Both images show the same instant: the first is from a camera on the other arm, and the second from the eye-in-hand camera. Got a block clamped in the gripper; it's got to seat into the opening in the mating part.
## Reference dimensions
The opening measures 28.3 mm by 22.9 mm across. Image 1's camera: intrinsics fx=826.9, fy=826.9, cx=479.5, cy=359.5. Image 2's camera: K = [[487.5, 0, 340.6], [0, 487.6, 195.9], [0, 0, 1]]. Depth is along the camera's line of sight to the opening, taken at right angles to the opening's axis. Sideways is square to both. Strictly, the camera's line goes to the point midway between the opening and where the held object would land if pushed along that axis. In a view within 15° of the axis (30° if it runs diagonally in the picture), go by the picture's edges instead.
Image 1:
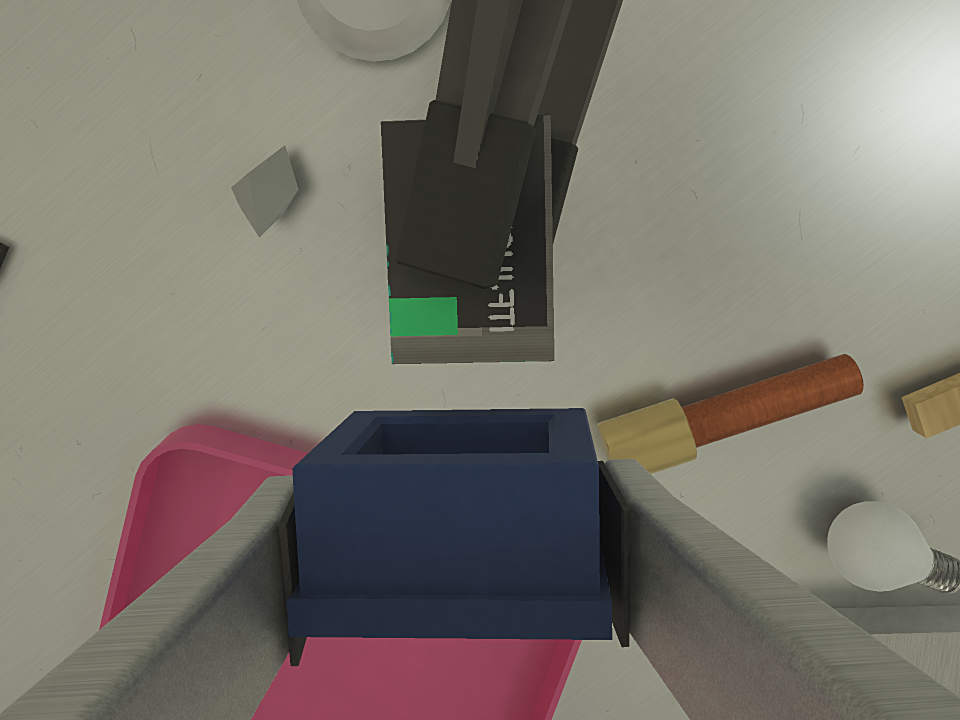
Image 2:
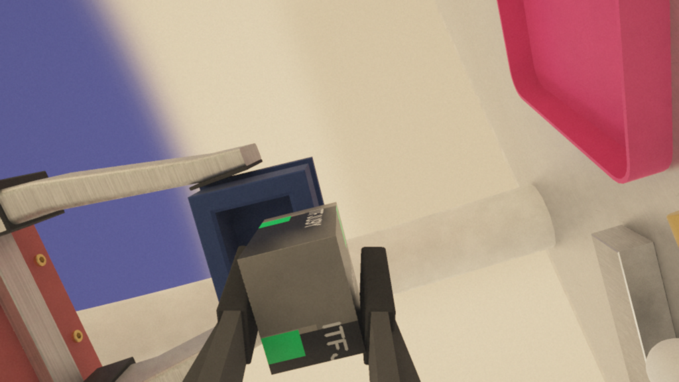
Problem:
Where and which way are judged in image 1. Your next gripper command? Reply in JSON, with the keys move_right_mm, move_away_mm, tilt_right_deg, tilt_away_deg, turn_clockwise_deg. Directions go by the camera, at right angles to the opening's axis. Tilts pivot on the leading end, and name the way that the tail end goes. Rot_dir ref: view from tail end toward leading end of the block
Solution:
{"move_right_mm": -3.6, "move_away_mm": -14.8, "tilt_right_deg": 0, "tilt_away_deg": 0, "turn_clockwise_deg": 1}

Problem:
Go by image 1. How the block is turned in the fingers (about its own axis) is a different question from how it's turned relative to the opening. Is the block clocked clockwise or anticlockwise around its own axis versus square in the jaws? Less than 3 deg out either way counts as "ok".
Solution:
anticlockwise

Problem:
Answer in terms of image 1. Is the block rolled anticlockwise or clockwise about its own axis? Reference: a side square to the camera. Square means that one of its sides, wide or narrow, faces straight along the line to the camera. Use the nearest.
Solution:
clockwise
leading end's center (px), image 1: (476, 353)
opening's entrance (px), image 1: (457, 432)
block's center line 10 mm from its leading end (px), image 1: (475, 295)
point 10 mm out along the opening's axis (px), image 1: (454, 369)
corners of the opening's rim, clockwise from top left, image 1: (381, 417), (548, 415), (549, 451), (350, 452)
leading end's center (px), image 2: (312, 254)
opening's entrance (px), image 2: (263, 249)
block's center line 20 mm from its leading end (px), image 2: (308, 278)
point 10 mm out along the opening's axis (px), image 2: (258, 259)
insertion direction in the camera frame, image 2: [-0.01, -0.17, 0.99]
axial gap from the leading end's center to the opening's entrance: 10 mm
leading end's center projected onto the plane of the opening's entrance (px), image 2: (314, 244)
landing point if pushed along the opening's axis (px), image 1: (478, 412)

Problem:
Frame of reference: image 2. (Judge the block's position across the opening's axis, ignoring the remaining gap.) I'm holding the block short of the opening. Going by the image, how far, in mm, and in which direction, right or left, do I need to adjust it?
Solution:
14 mm, left
